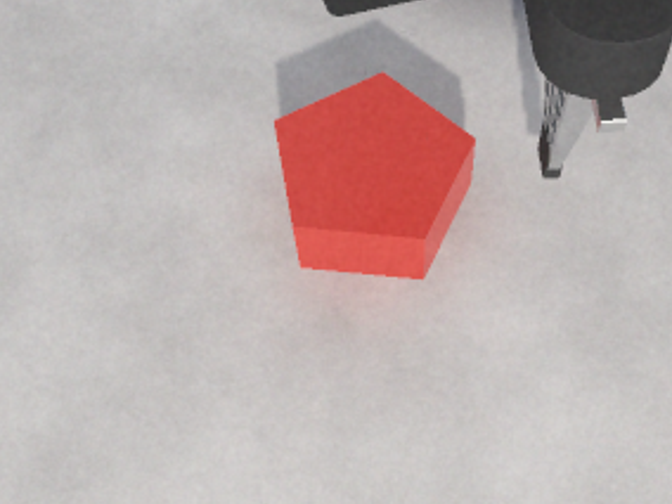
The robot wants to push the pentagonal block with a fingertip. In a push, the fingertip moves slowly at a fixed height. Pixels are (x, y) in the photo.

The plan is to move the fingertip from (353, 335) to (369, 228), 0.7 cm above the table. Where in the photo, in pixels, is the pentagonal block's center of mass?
(371, 179)

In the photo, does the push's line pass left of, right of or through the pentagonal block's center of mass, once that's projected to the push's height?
Through it

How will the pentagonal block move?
It slides along with almost no turn.
